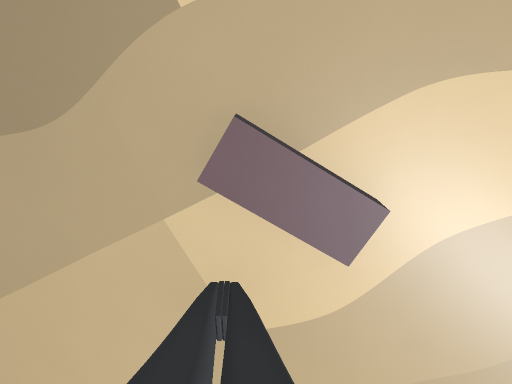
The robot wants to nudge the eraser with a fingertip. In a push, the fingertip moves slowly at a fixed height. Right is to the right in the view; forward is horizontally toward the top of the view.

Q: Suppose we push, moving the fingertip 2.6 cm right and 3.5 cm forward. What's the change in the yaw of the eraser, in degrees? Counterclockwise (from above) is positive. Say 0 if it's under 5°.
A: 28

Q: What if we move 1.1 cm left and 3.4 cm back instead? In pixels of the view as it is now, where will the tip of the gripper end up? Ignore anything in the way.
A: [198, 369]

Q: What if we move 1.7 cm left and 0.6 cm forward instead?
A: [175, 278]
